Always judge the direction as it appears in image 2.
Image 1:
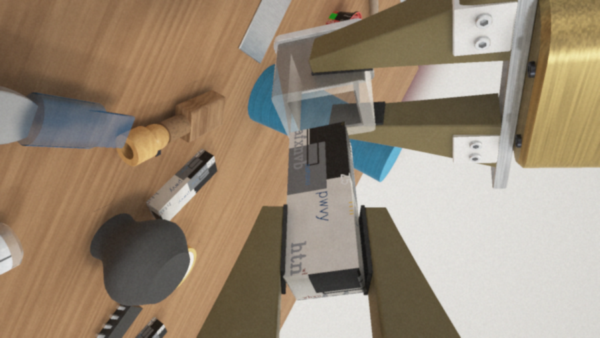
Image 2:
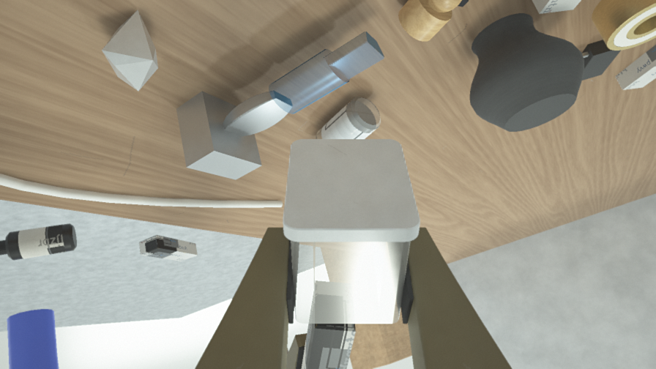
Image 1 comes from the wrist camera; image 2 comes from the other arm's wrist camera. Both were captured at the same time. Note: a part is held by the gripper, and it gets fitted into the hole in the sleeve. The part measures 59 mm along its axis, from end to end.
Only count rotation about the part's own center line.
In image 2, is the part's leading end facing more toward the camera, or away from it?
Toward
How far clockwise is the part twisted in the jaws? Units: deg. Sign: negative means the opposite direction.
15
